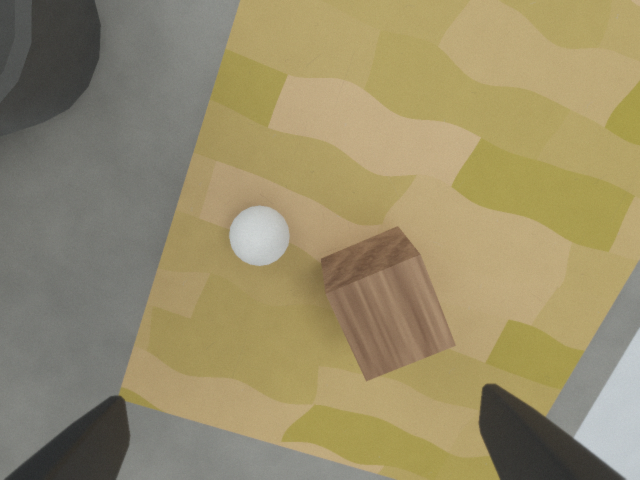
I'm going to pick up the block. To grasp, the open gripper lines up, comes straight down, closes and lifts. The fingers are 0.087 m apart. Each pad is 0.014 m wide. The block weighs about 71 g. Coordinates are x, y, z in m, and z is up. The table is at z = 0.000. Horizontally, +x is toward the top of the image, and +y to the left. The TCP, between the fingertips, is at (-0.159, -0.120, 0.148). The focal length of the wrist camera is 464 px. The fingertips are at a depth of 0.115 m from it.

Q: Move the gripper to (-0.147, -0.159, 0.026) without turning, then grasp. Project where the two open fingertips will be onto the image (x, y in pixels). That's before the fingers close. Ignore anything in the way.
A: (294, 232) and (468, 228)

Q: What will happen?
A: It slips out as the fingers close.

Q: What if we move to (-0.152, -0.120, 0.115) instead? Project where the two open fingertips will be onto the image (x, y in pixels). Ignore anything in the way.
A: (163, 326) and (443, 318)

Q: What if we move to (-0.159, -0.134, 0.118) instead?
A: (208, 351) and (486, 343)

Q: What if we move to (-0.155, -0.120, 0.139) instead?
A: (138, 381) and (469, 371)

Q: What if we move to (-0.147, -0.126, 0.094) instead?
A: (197, 287) and (443, 281)

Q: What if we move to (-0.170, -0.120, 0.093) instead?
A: (185, 344) and (422, 337)
